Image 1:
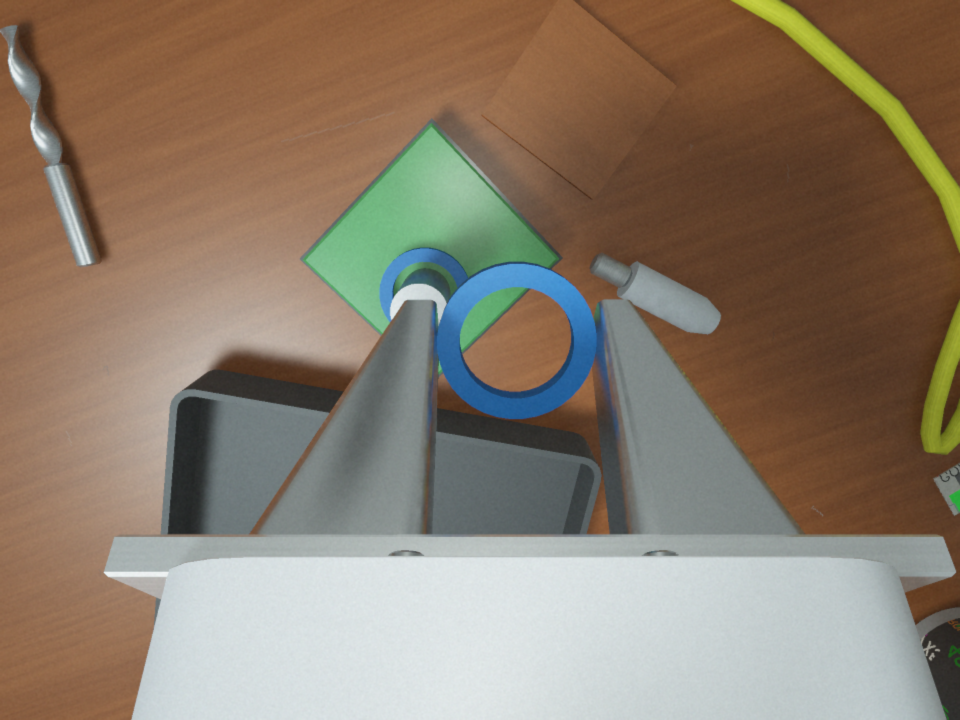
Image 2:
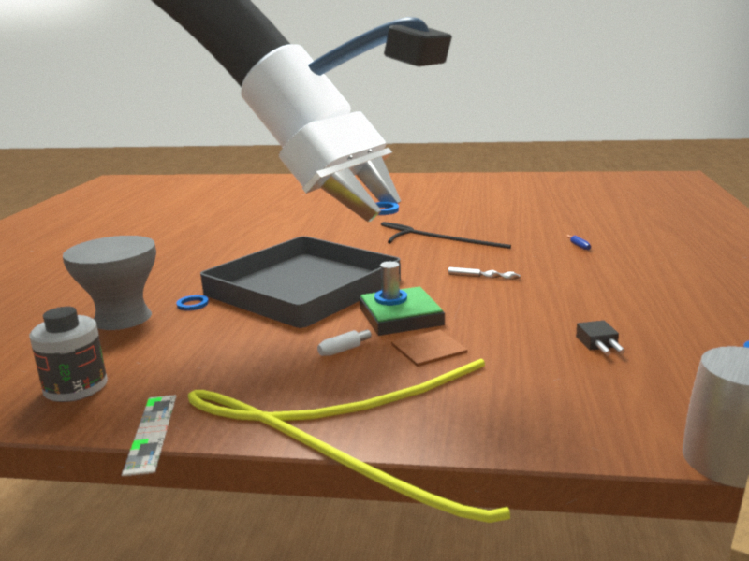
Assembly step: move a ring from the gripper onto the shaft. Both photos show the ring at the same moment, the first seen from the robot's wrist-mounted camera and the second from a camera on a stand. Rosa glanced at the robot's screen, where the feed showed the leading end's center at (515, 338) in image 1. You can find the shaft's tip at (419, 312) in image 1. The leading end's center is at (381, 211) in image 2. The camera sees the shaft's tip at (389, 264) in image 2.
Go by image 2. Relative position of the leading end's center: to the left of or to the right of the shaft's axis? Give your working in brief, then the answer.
Leading end at (381, 211), shaft at (389, 264)
Gap along the axis ≈ 57.9 mm
Pushed straight on, it lands at (383, 273)
Its miss has a component of 6.3 px to the left
Scale that way ≈ 1.1 px/mm
Offset = 6.3 / 1.1 = 5.7 mm
=> left

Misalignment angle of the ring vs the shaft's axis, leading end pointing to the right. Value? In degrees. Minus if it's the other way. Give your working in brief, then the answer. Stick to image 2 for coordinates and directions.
Leading end at (381, 211)
10 mm back along its center line: (380, 199)
If it were straight, that would be at (380, 199)
The difference has a component of 0.2 px to the right
At about 1.16 px/mm, that's 0.2 / 1.16 = 0.2 mm
Its back end leans asin(0.2 / 10) = 1° that way, so its leading end points to the left
=> -1

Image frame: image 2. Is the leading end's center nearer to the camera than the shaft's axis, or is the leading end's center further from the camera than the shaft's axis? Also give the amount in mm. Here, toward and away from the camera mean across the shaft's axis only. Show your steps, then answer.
Leading end at (381, 211), shaft at (389, 264)
Gap along the axis ≈ 57.9 mm
Pushed straight on, it lands at (383, 273)
Its miss has a component of 8.8 px nearer to the camera
Scale that way ≈ 0.38 px/mm
Offset = 8.8 / 0.38 = 23.2 mm
=> nearer, 23.2 mm

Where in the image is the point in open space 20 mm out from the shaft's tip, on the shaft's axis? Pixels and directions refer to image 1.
(414, 327)

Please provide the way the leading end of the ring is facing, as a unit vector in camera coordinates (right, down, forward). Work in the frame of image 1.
[0.00, -0.27, 0.96]

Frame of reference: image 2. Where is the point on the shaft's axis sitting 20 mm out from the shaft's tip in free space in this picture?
(388, 244)

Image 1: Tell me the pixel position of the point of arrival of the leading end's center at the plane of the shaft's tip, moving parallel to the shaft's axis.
(499, 291)
